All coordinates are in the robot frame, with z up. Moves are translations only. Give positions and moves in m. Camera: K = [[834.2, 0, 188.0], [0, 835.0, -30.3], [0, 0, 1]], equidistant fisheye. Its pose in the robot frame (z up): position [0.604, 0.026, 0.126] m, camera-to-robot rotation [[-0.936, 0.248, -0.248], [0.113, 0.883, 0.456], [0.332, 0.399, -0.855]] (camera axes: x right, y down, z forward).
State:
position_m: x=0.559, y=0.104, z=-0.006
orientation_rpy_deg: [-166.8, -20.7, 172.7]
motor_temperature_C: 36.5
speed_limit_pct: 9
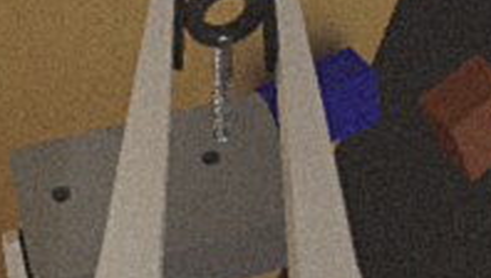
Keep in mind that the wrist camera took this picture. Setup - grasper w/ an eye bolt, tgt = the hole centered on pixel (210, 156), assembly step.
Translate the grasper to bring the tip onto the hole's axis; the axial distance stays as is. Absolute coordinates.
x=0.557, y=0.101, z=-0.015
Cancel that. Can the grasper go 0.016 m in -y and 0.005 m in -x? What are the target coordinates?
x=0.554, y=0.088, z=-0.006
